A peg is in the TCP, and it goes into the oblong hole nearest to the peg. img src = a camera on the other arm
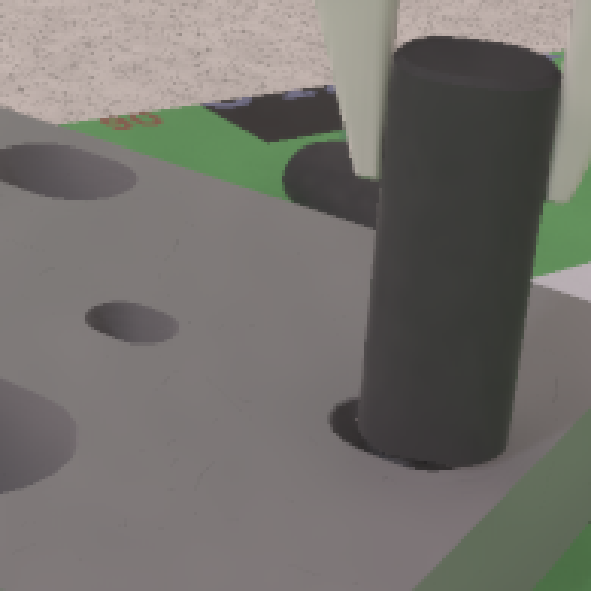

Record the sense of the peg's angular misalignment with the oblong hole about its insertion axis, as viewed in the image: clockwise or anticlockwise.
anticlockwise
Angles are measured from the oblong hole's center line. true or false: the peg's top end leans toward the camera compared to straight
true
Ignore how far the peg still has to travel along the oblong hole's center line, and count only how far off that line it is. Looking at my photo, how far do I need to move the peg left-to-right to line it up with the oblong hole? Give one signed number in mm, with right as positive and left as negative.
-4 mm
